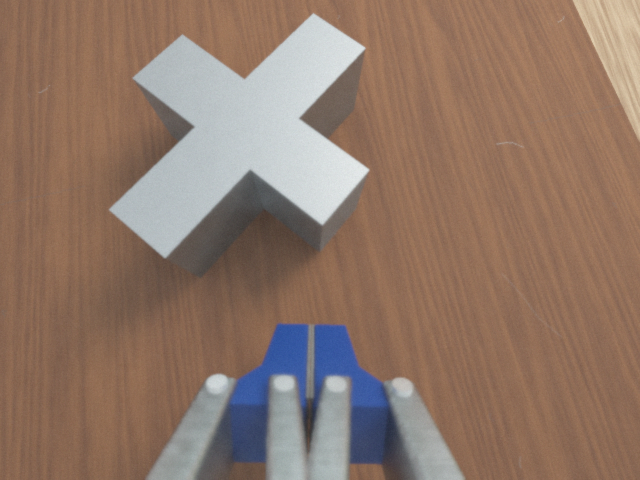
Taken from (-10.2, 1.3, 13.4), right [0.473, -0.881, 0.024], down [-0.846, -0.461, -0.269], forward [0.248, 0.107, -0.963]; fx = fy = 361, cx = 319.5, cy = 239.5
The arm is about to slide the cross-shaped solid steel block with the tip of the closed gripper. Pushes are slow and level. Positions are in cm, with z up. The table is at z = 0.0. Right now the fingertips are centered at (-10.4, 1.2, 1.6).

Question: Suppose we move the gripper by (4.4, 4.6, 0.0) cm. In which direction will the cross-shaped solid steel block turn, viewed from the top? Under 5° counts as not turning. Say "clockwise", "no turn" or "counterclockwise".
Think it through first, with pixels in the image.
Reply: The push goes from (310, 347) to (257, 171).
In the image, it goes mostly up.
The center of mass is at (255, 150).
The push's line passes through the center of mass.
Pushing up, through the center of mass, slides it with almost no turn.
Answer: no turn
